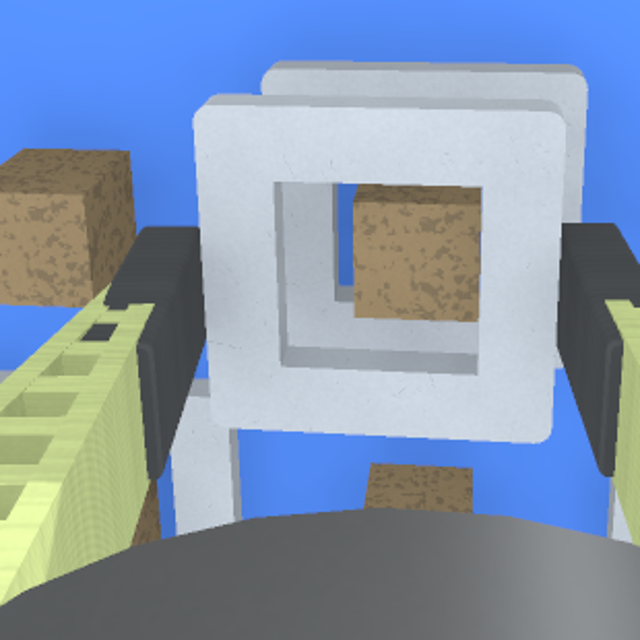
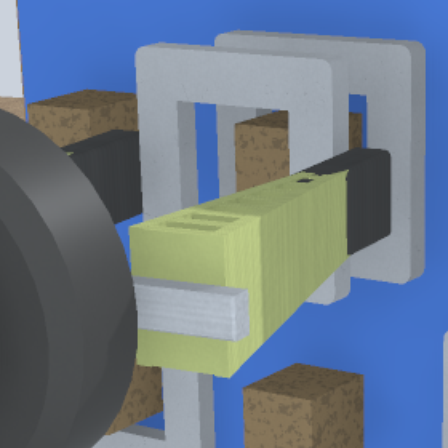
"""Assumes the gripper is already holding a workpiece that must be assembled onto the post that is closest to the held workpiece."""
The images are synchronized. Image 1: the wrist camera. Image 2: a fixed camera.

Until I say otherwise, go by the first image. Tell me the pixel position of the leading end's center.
[381, 262]

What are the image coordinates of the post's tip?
[416, 262]

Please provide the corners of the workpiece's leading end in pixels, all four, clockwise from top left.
[203, 93], [563, 99], [548, 420], [222, 405]

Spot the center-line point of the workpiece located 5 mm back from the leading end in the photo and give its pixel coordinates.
[378, 275]

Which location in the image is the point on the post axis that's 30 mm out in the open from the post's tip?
[403, 355]

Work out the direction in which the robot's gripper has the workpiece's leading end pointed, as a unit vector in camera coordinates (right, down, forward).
[0.10, -0.29, 0.95]

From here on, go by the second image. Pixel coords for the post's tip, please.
[270, 171]

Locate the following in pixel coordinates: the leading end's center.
[250, 169]

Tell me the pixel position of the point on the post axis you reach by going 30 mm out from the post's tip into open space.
[194, 196]

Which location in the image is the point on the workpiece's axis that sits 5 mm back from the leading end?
[238, 173]

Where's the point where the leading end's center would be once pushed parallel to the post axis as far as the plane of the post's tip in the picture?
[251, 168]

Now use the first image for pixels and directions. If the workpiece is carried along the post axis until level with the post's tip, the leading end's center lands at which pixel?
[381, 261]

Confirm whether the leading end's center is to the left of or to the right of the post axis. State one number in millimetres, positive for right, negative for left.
-6

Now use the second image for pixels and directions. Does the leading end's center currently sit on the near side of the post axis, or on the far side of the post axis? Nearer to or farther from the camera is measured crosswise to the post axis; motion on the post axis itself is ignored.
Far side

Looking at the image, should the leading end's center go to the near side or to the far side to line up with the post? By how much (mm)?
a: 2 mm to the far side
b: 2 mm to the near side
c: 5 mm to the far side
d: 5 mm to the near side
d
